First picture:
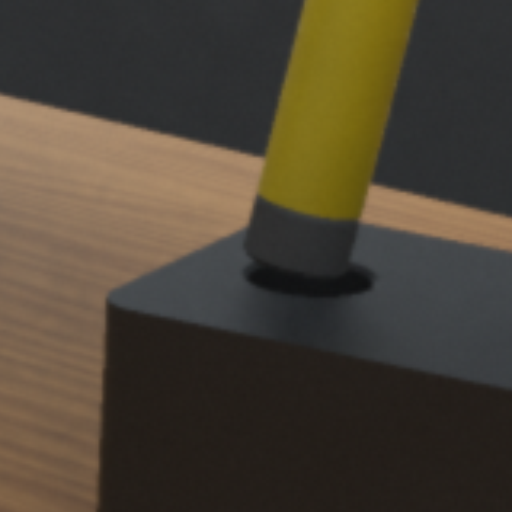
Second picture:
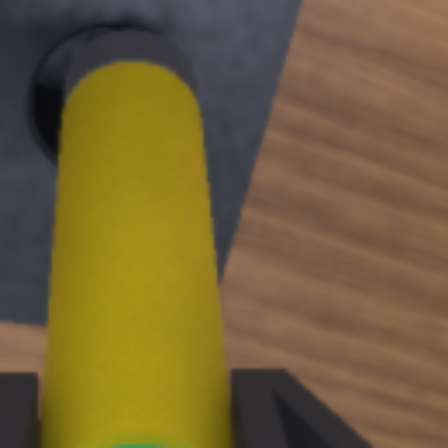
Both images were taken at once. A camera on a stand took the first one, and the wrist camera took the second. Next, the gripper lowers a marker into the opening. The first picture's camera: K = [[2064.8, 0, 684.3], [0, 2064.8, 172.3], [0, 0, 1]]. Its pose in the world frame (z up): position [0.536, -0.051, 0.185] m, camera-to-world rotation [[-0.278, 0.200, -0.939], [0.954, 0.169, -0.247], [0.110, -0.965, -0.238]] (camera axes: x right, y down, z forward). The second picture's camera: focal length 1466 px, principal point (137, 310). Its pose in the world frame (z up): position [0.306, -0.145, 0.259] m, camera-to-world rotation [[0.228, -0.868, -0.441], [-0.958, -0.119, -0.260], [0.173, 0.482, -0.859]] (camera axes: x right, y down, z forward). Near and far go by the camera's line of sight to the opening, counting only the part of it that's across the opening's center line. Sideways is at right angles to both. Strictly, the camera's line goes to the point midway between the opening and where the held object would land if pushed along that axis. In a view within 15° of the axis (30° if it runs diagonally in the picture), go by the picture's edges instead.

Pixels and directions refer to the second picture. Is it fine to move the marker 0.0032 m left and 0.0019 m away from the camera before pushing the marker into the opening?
Not yet. Tilt the marker's tail end 10.6° right, pivoting on its leading end. Then make that move, and guide it straight in.
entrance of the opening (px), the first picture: (310, 276)
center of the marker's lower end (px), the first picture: (293, 263)
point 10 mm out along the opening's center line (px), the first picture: (315, 216)
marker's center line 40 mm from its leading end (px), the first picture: (356, 21)
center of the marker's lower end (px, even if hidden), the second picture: (130, 88)
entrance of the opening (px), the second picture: (110, 104)
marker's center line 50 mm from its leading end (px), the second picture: (134, 311)
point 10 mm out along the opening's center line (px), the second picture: (123, 133)
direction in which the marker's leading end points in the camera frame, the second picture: [-0.01, -0.56, 0.83]
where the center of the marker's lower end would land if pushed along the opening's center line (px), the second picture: (127, 81)
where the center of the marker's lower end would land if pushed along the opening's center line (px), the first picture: (292, 279)
